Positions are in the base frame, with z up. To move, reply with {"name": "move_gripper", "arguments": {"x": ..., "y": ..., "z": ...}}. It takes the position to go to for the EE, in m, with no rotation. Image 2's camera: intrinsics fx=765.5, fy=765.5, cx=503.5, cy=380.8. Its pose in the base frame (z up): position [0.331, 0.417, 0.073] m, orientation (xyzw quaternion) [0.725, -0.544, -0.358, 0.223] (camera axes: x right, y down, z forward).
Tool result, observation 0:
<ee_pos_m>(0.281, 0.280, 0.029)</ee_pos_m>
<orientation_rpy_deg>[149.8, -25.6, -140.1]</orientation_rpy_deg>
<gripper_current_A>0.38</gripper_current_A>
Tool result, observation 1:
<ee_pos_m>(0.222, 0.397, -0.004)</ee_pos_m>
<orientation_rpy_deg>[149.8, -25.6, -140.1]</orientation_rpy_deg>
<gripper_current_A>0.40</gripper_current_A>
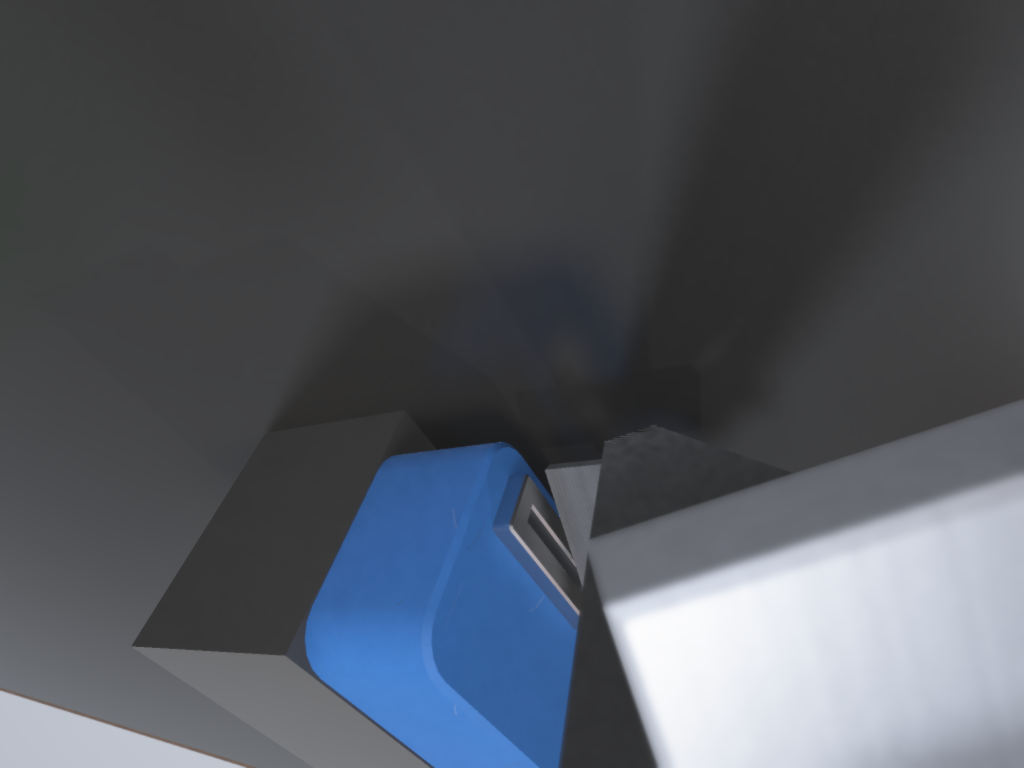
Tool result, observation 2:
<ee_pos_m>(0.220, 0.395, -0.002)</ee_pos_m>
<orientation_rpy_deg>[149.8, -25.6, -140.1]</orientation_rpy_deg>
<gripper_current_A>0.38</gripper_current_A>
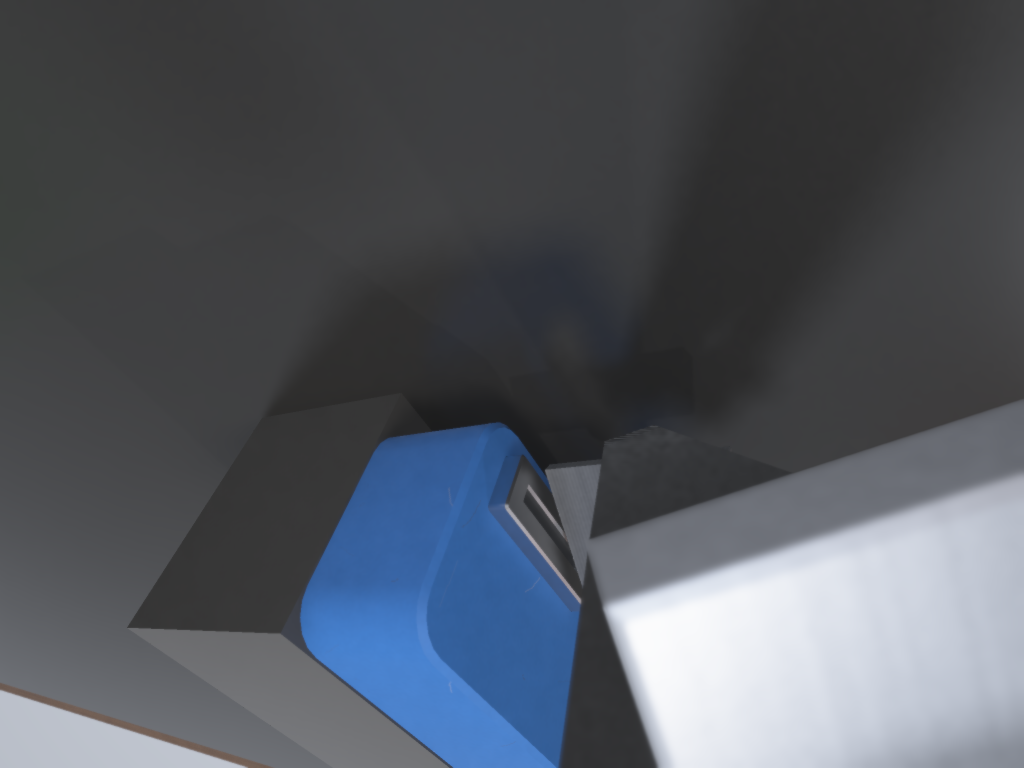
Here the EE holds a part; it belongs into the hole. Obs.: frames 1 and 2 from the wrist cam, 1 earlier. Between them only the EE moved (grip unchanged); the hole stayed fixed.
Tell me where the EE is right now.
(0.220, 0.395, -0.002)
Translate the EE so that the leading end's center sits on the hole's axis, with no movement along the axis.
{"name": "move_gripper", "arguments": {"x": 0.220, "y": 0.395, "z": -0.001}}
